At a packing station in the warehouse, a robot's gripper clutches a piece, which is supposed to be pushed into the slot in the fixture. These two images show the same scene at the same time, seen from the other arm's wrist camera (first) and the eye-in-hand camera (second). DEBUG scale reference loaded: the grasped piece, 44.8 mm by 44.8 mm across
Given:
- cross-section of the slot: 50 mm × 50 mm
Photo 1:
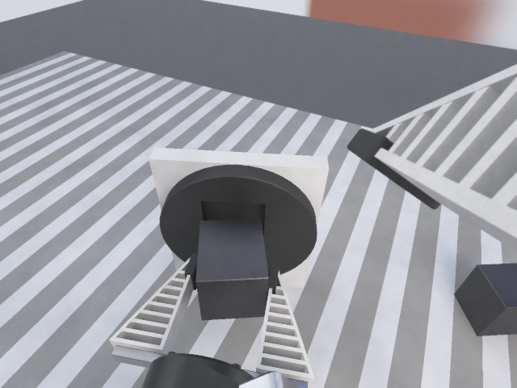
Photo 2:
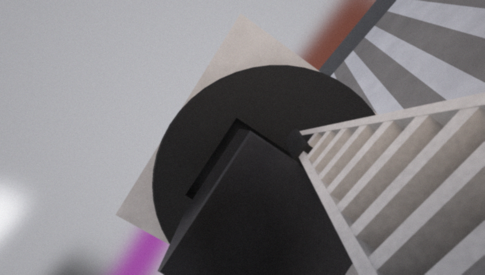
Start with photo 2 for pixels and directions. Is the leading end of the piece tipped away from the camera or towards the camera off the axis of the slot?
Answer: Away

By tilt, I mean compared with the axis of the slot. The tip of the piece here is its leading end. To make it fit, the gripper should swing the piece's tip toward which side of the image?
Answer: Right

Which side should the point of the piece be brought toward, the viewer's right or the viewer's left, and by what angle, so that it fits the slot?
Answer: The viewer's right, 3°
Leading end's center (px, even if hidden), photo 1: (231, 239)
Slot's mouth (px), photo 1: (233, 224)
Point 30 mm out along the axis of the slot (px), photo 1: (229, 254)
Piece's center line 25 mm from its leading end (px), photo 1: (232, 265)
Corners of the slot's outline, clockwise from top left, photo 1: (200, 200), (265, 204), (263, 245), (206, 242)
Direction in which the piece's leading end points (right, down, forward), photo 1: [-0.08, -0.63, 0.77]
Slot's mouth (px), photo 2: (249, 182)
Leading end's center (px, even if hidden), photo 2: (252, 194)
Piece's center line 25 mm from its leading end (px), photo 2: (259, 210)
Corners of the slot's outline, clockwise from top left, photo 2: (236, 117), (314, 168), (261, 240), (185, 195)
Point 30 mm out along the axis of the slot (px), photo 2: (254, 207)
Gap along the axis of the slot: 16.1 mm
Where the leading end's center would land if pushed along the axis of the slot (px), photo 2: (249, 182)
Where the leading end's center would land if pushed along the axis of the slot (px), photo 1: (233, 224)
